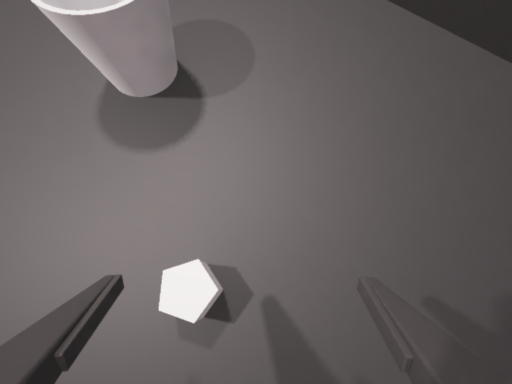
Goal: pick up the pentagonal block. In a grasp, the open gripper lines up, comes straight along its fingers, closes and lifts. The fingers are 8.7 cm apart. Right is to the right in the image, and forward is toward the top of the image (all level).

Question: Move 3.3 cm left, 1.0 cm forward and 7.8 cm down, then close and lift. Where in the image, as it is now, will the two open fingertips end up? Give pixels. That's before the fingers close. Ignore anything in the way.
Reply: (130, 267) and (262, 268)

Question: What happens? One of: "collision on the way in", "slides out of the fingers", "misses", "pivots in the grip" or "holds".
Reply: holds

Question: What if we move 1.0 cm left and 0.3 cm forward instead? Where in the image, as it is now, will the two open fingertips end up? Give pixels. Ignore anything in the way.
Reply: (97, 272) and (329, 274)

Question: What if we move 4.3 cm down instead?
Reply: (161, 282) and (326, 283)

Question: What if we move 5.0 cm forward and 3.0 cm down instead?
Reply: (164, 185) and (325, 186)

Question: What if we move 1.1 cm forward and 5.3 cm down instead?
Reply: (169, 263) and (320, 264)

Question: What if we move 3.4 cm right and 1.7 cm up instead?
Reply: (208, 279) and (484, 281)

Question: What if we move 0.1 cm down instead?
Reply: (125, 280) and (356, 282)
